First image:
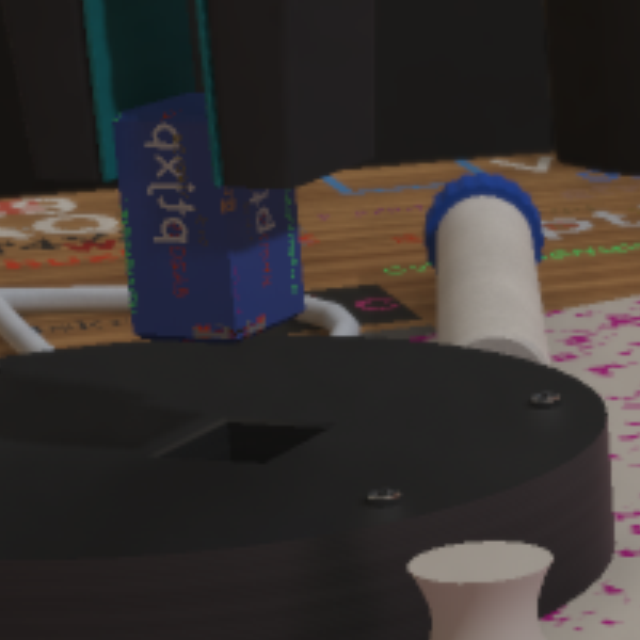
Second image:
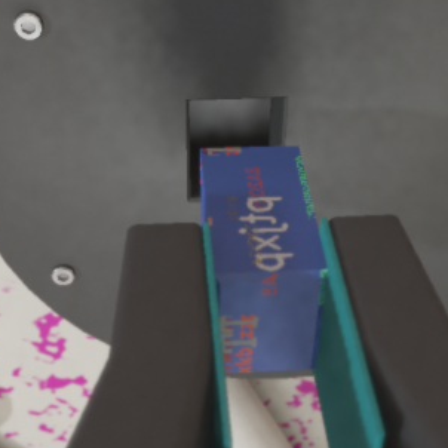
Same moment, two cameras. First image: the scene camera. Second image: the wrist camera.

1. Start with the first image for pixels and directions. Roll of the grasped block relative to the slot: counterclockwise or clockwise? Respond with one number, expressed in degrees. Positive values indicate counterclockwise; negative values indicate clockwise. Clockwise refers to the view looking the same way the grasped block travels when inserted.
0
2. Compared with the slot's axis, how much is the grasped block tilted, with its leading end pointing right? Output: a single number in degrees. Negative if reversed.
-1
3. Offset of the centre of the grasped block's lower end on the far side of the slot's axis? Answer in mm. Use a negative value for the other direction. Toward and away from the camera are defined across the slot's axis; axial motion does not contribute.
-2
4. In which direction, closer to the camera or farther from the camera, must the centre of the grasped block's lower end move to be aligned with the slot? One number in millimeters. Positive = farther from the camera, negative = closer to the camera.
2
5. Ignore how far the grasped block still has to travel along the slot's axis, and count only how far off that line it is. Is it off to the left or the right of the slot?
left
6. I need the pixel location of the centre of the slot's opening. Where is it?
(244, 439)
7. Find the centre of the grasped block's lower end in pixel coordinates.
(221, 328)
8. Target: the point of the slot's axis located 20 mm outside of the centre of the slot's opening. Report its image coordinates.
(229, 282)
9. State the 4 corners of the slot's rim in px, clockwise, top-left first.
(152, 455), (226, 418), (332, 424), (262, 462)
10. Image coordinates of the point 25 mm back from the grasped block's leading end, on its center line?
(203, 124)
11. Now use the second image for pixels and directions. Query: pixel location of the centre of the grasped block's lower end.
(247, 194)
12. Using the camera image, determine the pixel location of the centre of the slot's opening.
(235, 151)
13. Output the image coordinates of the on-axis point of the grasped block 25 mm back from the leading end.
(265, 314)
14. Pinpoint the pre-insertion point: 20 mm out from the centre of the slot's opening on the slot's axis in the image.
(248, 230)
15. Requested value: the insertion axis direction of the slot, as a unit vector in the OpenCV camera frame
[-0.07, -0.67, 0.74]
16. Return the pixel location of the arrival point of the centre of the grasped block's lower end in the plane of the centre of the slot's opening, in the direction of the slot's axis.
(238, 138)
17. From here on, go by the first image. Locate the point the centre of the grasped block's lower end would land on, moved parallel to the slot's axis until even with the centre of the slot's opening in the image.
(232, 444)
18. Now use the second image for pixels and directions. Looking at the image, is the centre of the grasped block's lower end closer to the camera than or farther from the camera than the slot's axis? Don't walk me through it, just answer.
Closer
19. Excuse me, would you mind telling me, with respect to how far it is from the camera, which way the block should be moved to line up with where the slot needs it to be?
Farther from the camera
